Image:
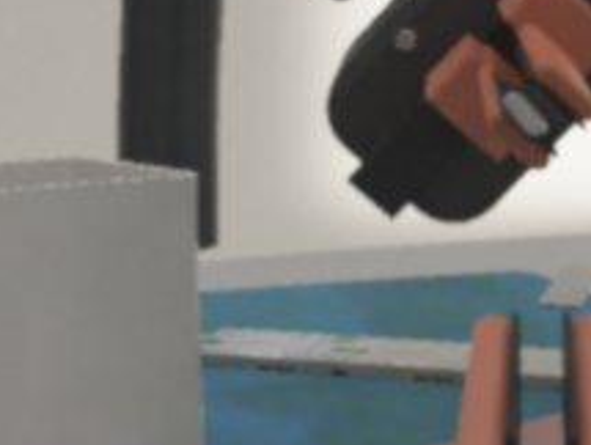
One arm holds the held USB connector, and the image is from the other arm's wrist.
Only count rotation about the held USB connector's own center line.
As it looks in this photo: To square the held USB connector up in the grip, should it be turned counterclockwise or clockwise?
counterclockwise

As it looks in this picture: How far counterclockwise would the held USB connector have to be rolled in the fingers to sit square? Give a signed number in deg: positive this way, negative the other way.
+5
